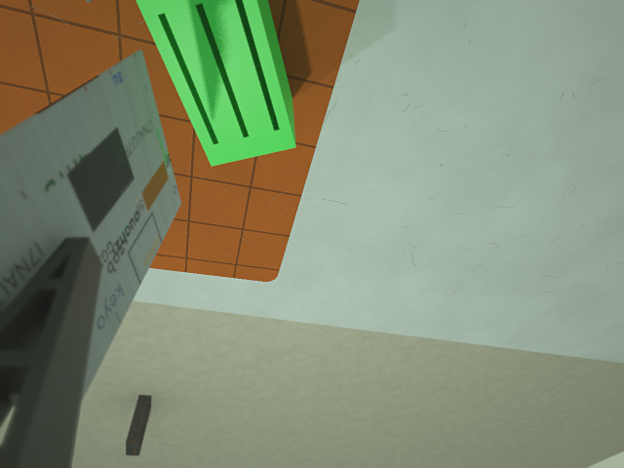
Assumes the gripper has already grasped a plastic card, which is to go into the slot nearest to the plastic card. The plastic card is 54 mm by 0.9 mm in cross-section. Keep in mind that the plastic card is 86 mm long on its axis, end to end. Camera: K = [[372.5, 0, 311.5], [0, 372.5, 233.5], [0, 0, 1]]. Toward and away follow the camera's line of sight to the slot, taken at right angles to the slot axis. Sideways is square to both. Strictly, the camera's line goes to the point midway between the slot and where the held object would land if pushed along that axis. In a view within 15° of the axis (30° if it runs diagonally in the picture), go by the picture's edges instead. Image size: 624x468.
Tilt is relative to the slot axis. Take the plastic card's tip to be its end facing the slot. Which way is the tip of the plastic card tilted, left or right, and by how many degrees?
Right, 5 degrees
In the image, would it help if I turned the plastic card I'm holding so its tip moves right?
No
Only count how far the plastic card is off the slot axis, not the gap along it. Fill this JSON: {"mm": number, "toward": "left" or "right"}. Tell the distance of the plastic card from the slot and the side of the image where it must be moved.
{"mm": 1.5, "toward": "right"}
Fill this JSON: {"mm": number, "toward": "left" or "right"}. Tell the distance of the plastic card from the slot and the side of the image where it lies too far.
{"mm": 1.5, "toward": "left"}
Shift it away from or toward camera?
Toward
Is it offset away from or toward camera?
Away
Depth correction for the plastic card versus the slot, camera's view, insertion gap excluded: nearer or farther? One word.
nearer
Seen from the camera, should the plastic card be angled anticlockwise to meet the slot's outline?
Yes
